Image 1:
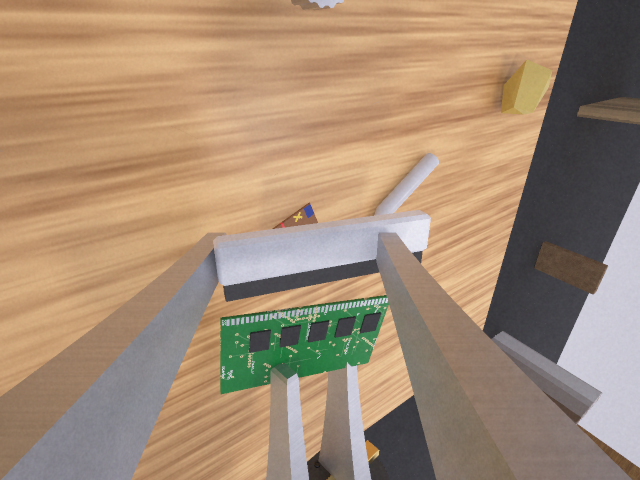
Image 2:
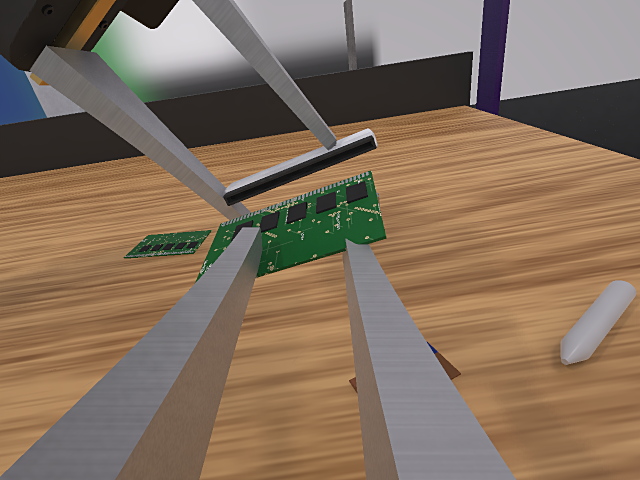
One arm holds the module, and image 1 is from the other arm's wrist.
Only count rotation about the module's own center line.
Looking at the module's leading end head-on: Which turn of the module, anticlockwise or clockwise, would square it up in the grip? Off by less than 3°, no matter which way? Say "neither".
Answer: anticlockwise
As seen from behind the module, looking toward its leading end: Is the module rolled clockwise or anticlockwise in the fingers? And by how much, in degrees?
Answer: anticlockwise, 22°
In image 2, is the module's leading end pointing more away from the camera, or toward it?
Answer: away
